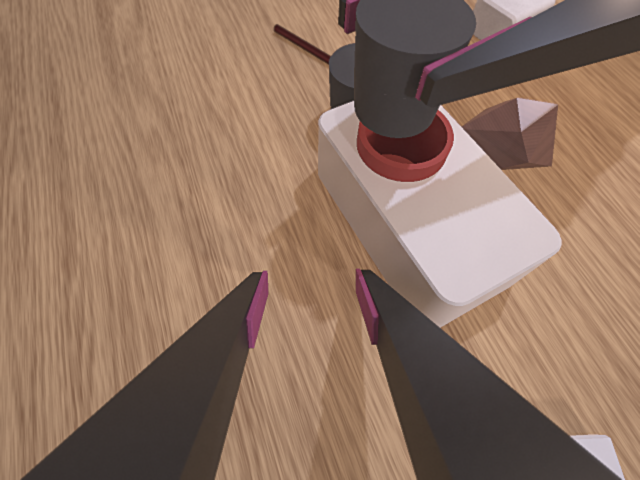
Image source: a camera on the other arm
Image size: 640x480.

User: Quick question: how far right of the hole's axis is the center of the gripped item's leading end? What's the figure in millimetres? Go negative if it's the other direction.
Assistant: -6.6
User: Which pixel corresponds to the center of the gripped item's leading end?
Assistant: (394, 107)
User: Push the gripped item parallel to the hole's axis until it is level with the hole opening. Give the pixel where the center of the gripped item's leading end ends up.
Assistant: (388, 132)
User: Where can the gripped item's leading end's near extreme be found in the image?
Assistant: (385, 136)
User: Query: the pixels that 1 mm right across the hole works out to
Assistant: 2.6
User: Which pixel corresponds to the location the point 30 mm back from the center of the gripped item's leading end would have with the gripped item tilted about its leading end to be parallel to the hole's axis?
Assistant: (413, 28)
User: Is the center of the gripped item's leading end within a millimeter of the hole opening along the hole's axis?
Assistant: No
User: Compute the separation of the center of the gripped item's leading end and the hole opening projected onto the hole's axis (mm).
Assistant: 12.9 mm
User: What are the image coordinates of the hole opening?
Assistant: (406, 131)
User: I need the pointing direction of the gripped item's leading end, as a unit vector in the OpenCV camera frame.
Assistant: [-0.01, 0.47, 0.88]
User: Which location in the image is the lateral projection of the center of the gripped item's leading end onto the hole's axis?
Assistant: (413, 105)
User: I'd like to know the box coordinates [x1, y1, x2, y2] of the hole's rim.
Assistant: [365, 101, 447, 163]
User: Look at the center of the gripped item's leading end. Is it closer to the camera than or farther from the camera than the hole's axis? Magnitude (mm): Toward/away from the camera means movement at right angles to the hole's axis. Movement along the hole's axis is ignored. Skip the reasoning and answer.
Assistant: Closer, 3.1 mm
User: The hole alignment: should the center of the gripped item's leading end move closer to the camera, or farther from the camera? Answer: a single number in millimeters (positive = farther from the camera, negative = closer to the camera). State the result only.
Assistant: 3.1
